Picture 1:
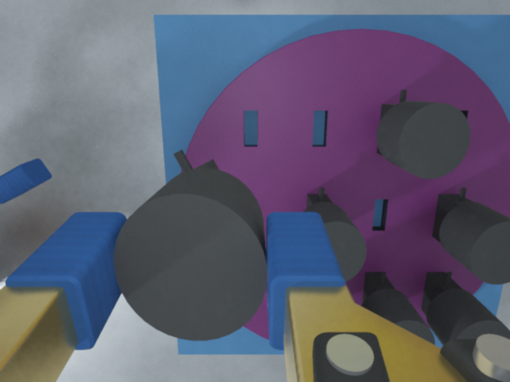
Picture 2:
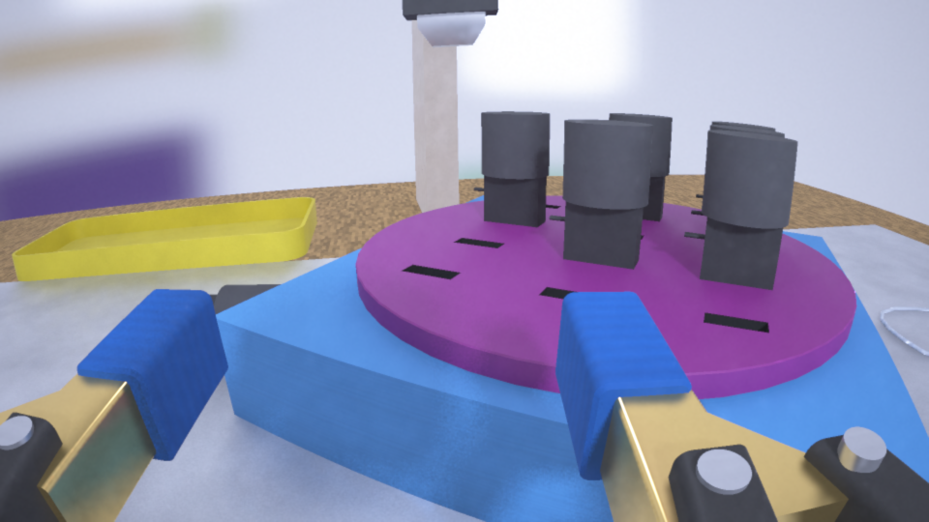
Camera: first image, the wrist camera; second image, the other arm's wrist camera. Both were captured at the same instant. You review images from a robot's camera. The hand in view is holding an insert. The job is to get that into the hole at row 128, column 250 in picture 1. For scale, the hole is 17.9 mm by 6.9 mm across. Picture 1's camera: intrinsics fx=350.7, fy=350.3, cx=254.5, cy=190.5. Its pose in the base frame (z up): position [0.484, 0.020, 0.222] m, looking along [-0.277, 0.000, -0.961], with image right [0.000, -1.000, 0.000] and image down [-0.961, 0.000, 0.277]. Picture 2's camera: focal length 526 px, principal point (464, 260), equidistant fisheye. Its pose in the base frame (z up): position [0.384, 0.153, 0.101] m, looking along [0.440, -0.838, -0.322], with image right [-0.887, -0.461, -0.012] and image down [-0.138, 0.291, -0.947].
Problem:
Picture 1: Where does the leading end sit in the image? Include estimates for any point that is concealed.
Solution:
(220, 194)

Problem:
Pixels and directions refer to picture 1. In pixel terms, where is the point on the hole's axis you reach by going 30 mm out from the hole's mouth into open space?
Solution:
(249, 136)

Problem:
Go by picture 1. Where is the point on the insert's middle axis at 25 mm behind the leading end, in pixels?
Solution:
(211, 219)

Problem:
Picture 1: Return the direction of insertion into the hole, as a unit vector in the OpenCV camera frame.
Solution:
[0.00, -0.28, 0.96]

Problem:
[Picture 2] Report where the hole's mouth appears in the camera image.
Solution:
(430, 271)

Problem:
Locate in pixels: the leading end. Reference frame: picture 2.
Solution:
(452, 45)

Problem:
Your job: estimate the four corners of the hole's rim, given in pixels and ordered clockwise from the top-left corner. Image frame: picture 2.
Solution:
(400, 270), (412, 264), (461, 272), (450, 279)

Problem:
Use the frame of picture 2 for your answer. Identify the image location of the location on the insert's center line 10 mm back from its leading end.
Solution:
(450, 8)

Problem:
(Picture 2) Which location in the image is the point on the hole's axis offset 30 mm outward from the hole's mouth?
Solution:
(427, 176)

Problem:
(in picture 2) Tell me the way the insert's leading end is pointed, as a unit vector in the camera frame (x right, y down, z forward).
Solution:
[0.05, 0.95, 0.30]

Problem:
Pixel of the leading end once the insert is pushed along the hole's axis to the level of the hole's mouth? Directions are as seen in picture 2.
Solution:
(456, 288)

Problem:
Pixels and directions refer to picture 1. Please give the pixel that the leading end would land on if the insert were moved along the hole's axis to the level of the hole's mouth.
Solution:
(233, 156)

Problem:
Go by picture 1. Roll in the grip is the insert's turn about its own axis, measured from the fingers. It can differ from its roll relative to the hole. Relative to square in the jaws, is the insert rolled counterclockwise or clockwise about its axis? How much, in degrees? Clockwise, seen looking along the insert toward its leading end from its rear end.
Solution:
27° counterclockwise

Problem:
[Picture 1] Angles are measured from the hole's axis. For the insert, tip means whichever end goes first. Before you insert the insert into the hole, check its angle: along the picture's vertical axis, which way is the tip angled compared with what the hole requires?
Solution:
Down

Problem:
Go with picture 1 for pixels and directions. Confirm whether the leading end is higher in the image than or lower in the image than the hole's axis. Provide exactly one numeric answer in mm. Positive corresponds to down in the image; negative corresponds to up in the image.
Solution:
+14.1

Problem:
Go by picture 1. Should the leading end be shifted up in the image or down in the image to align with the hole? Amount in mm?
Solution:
14.1 mm up

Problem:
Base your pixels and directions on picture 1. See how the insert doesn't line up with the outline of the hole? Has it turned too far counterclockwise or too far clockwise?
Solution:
counterclockwise

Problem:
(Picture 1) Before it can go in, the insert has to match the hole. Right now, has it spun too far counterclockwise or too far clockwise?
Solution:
counterclockwise

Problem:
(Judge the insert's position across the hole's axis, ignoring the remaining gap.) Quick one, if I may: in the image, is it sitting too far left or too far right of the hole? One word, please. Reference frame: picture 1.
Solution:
left

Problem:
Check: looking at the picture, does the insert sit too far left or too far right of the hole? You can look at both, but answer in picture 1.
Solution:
Too far left

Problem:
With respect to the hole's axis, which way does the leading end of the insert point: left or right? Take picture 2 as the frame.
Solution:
right

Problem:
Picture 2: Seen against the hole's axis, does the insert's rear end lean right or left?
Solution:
left

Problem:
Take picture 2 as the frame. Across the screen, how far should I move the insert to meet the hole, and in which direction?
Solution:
7.7 mm to the left

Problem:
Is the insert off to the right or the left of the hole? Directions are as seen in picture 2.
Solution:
It's off to the right.
